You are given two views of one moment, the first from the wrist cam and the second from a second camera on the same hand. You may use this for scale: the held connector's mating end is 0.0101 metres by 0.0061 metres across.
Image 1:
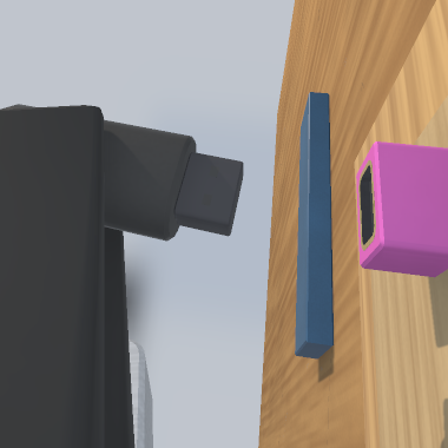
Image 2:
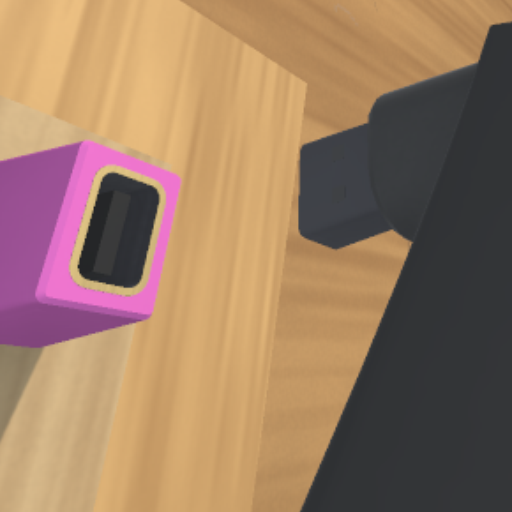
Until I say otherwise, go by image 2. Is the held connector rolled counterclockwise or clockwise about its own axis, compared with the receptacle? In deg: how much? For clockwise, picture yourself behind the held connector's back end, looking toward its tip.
Clockwise, 0.8 degrees
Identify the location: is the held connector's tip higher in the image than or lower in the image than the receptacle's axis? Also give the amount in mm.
Lower, 2 mm
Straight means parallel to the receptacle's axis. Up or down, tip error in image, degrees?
Down 5.5°
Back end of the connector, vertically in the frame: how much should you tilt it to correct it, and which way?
5.5°, down
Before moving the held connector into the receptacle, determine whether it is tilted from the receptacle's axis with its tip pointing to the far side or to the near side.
Near side
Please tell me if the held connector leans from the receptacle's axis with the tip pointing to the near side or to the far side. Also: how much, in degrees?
Near side, 2.3 degrees
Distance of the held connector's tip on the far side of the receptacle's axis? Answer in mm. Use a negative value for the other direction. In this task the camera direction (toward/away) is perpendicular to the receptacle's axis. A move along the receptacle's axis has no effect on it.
0
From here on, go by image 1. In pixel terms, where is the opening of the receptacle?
(366, 204)
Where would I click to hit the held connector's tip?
(237, 199)
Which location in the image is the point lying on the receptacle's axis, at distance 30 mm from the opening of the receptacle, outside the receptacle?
(161, 182)
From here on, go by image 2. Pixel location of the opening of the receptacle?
(121, 229)
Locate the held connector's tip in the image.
(318, 197)
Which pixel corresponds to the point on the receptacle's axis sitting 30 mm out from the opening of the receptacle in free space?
(433, 151)
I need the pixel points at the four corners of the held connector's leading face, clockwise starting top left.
(298, 141), (338, 163), (338, 253), (295, 236)
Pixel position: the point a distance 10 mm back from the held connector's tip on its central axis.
(420, 161)
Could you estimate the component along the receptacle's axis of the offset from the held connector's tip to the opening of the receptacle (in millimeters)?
18 mm
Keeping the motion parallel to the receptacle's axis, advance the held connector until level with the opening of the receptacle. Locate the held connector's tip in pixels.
(122, 247)
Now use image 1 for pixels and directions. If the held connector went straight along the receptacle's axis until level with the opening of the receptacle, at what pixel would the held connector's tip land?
(368, 213)
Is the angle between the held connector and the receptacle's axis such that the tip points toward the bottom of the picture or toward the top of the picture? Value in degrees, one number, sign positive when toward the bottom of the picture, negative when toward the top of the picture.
5.2
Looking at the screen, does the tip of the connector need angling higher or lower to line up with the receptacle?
Higher
